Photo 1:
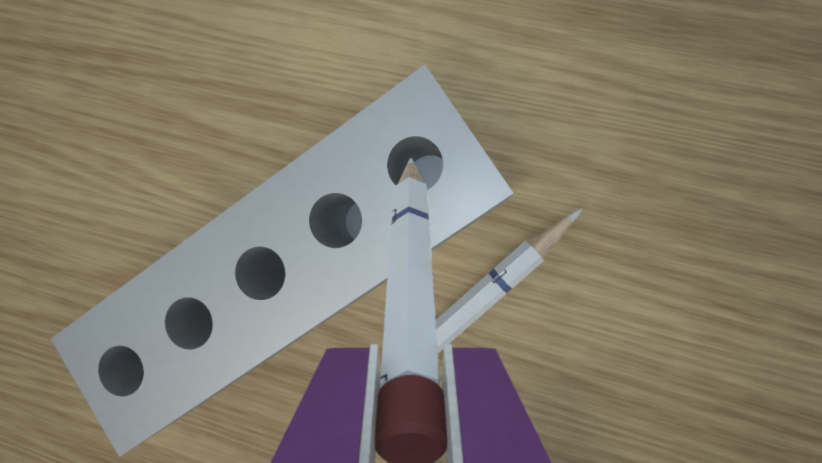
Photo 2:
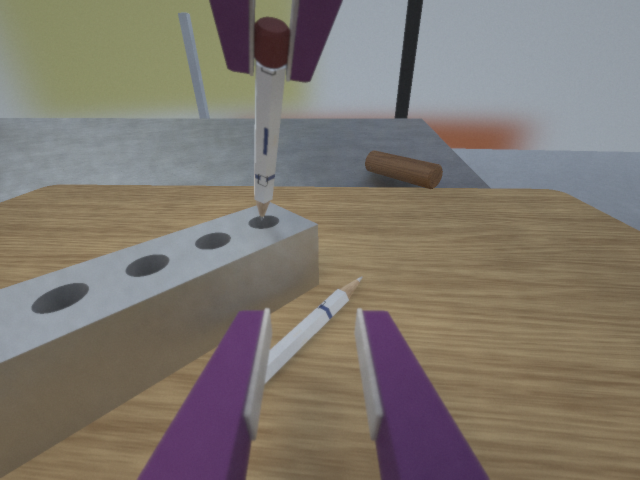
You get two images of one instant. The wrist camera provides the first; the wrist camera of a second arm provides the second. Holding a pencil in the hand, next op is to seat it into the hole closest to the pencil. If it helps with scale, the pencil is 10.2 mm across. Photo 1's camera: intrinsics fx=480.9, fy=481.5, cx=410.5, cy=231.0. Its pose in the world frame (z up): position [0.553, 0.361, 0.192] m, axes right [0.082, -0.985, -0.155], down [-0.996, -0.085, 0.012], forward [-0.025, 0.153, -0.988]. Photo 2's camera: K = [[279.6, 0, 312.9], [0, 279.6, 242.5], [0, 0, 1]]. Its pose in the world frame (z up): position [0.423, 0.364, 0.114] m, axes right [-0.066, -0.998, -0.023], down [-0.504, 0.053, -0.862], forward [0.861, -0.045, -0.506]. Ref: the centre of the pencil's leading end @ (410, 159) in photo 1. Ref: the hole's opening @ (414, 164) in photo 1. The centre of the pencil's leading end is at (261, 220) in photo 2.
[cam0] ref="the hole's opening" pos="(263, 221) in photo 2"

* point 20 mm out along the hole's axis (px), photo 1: (404, 155)
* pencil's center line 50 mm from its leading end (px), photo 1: (410, 250)
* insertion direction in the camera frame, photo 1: [0.15, -0.01, 0.99]
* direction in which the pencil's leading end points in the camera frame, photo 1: [0.00, -0.53, 0.85]
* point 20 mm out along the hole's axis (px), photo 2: (259, 188)
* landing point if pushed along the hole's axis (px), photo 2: (261, 220)
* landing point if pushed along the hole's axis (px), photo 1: (411, 160)

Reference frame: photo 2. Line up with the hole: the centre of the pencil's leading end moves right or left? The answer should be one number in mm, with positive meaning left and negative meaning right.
-1.1

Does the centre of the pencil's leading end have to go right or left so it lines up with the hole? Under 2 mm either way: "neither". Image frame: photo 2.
neither

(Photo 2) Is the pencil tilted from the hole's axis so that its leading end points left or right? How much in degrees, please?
left, 6°

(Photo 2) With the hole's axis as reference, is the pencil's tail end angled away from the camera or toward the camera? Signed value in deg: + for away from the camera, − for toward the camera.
-32

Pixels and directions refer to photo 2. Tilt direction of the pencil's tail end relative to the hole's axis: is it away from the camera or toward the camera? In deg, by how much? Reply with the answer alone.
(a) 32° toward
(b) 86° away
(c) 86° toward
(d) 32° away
a

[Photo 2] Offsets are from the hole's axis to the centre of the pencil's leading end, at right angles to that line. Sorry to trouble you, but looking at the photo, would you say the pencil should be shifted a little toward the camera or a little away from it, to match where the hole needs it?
toward
